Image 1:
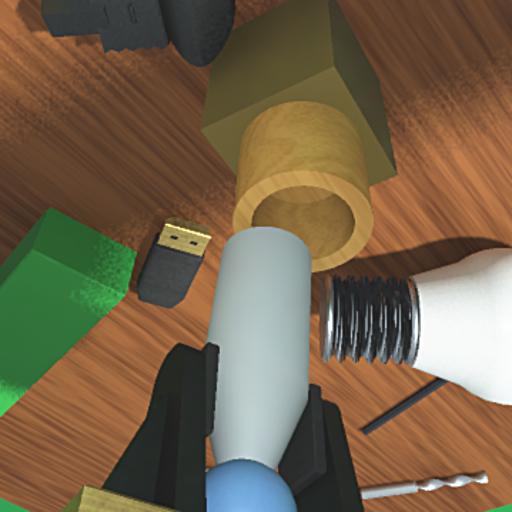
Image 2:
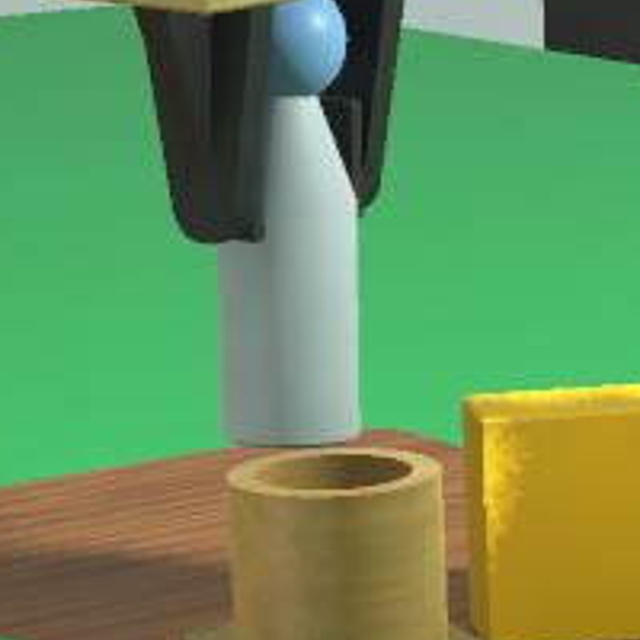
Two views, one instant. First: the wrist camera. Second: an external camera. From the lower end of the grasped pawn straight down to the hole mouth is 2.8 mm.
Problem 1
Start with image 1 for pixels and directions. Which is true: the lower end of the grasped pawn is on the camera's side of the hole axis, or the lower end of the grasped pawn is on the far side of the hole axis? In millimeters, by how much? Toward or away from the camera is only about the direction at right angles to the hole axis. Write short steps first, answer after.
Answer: Image 1: leading end at [266, 258], hole at [303, 225]
Image 2: leading end at [290, 437], hole at [334, 471]
Let g be the gap along the axis, d the offset away from image 1's camera, and s the offset to the right in image 1
s ≈ -6.6 mm
In image 1 it looks 5.9 mm out along the axis: 0.69 g + 0.72 d + 0.03 s = 5.9
In image 2 it looks -4.9 mm across the axis (right is positive): -0.99 d - 0.11 s = -4.9
Solving: g = 2.9 mm, d = 5.7 mm
Final answer: 5.7 mm to the far side
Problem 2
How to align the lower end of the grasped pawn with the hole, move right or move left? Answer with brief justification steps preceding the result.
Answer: Leading end at [266, 258], hole at [303, 225]
Gap along the axis ≈ 2.8 mm
Pushed straight in, it lands at [267, 246]
Its miss has a component of 35.7 px left
Scale that way ≈ 5.44 px/mm
Offset = 35.7 / 5.44 = 6.6 mm
Final answer: Right
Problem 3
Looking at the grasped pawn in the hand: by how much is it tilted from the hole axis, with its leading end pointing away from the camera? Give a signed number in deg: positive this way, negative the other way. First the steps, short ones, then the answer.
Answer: Leading end at [266, 258]
30 mm back along its center line: [252, 402]
If it were straight, that would be at [261, 406]
The difference has a component of 3.3 px towards the camera
At about 3.77 px/mm, that's 3.3 / 3.77 = 0.9 mm
Its tail end leans asin(0.9 / 30) = 2° that way, so its leading end points away from the camera
Final answer: +2
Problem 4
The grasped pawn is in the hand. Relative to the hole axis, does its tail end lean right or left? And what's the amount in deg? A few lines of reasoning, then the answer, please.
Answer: Leading end at [266, 258]
30 mm back along its center line: [252, 402]
If it were straight, that would be at [261, 406]
The difference has a component of 8.8 px left
At about 6.77 px/mm, that's 8.8 / 6.77 = 1.3 mm
Its tail end leans asin(1.3 / 30) = 2° that way, so its leading end points right
Final answer: 2° left
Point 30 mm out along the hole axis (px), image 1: [306, 367]
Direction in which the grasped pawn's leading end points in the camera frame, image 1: [0.05, -0.60, 0.79]
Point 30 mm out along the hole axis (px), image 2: [321, 221]
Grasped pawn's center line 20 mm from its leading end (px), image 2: [287, 271]
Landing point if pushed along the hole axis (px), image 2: [292, 460]
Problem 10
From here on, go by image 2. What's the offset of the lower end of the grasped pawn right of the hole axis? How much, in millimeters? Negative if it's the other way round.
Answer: -4.9
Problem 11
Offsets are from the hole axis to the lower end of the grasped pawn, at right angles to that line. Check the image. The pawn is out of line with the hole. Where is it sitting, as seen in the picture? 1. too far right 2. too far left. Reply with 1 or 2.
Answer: 2
